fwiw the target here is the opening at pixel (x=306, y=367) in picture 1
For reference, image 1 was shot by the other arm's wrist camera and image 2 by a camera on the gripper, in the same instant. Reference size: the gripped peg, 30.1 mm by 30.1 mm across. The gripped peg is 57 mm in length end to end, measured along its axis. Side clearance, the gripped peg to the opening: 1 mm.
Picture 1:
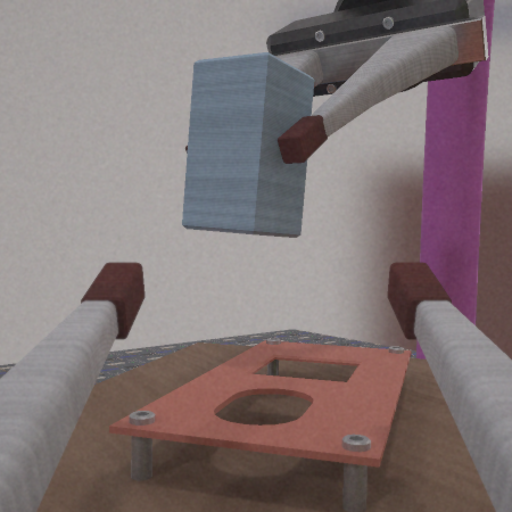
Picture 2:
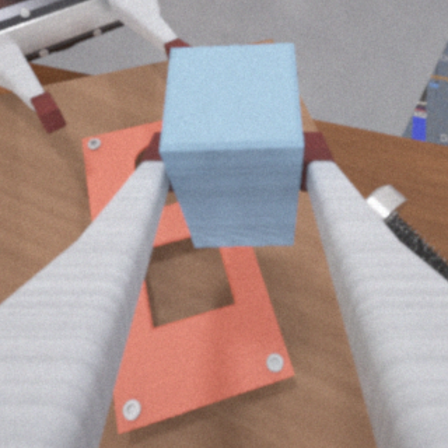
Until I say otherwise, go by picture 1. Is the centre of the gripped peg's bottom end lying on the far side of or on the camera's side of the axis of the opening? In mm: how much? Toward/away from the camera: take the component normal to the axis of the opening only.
Far side, 5.6 mm

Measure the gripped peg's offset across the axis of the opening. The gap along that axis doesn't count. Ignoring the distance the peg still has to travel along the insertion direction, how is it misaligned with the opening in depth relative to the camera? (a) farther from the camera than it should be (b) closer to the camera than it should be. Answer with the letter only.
a

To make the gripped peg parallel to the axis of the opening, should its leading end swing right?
Yes

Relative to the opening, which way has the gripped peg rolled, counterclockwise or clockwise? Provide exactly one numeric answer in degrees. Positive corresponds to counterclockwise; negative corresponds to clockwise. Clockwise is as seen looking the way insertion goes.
-16

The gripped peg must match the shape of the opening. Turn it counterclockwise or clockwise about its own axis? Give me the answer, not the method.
Counterclockwise

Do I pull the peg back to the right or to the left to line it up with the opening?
right

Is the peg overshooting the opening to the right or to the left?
left
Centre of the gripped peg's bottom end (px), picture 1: [242, 233]
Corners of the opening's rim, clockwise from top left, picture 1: [248, 372], [274, 355], [359, 361], [345, 381]
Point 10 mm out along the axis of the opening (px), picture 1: [307, 338]
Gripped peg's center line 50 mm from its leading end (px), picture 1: [254, 89]
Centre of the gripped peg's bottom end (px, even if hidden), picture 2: [243, 203]
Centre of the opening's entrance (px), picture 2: [185, 275]
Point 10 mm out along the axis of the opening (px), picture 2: [182, 266]
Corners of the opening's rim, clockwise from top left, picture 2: [138, 249], [214, 228], [235, 303], [152, 327]
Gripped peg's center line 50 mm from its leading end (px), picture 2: [233, 109]
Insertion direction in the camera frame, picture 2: [0.00, 0.58, 0.81]
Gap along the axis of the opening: 45.7 mm
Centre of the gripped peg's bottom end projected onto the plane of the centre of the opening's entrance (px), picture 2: [242, 256]
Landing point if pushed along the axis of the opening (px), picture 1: [240, 362]

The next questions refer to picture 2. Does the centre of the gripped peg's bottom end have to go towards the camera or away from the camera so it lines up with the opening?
Towards

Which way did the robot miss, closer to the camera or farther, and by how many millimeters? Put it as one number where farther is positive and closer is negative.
+4.5 mm
